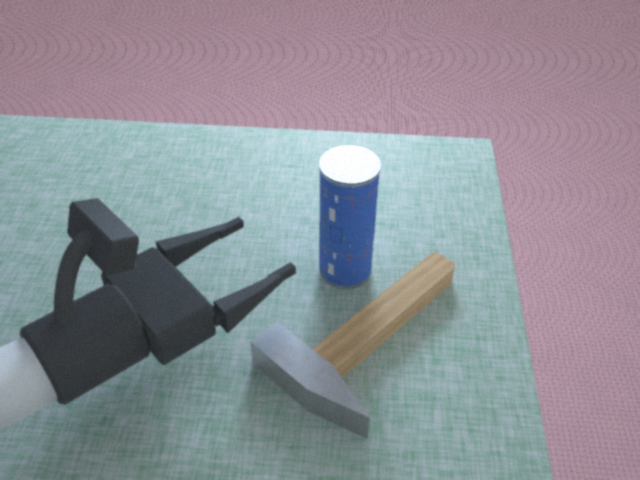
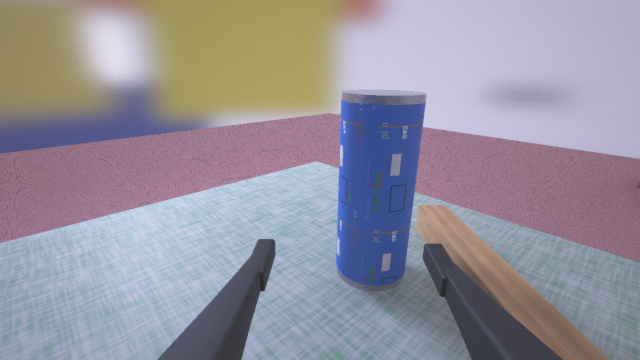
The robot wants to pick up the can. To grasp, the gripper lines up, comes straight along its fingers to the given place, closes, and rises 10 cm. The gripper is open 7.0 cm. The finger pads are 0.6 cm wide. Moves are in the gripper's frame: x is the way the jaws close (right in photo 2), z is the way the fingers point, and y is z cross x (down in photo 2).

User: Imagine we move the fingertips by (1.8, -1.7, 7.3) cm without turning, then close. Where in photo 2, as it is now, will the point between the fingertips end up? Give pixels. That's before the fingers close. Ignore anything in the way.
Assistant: (370, 169)

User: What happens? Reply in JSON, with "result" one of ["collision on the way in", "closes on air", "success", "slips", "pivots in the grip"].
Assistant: {"result": "success"}

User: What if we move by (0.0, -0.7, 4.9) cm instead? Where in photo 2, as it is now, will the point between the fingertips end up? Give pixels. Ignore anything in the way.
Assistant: (345, 195)

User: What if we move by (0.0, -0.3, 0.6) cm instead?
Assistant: (348, 238)
